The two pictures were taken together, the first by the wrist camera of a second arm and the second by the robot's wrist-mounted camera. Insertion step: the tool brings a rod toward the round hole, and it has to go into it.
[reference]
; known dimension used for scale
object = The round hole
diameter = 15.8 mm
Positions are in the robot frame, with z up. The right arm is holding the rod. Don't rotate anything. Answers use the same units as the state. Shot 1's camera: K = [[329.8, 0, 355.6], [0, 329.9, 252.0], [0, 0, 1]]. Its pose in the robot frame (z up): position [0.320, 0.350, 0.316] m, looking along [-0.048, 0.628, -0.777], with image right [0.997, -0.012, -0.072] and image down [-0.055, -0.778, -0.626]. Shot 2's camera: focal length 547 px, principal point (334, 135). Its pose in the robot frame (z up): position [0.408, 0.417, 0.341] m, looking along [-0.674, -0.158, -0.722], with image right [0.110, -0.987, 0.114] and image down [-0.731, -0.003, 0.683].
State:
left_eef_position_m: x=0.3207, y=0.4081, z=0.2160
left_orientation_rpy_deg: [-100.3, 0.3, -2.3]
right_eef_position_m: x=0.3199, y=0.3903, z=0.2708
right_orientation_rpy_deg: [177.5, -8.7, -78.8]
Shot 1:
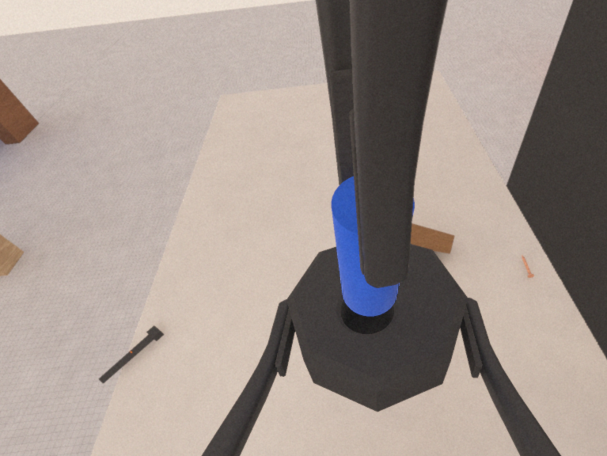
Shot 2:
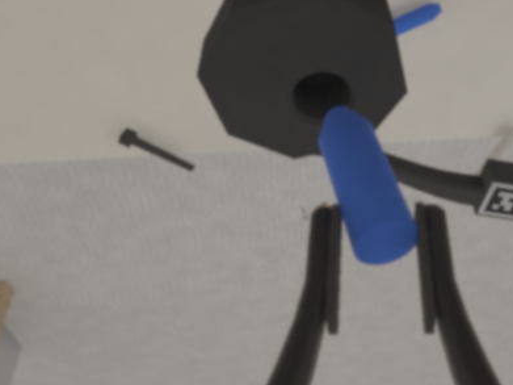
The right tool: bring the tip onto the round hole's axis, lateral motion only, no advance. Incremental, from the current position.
x=-0.0008, y=0.0037, z=-0.0002

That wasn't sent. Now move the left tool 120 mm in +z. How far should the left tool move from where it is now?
x=0.0000, y=0.0000, z=0.1200
